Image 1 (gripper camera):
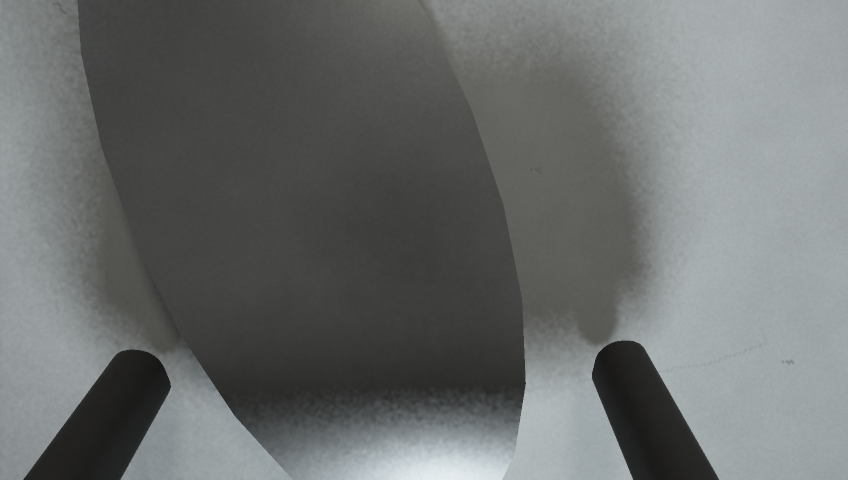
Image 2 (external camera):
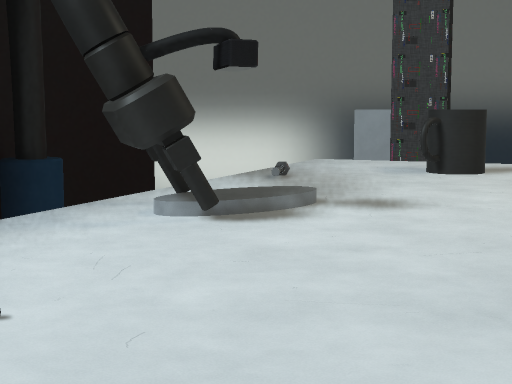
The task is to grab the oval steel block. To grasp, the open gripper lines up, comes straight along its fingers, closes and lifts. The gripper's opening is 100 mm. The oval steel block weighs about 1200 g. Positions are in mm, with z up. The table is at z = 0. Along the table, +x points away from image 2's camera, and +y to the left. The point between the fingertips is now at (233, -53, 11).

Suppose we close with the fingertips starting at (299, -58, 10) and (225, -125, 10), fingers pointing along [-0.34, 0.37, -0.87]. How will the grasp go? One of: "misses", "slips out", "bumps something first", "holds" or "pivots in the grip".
holds
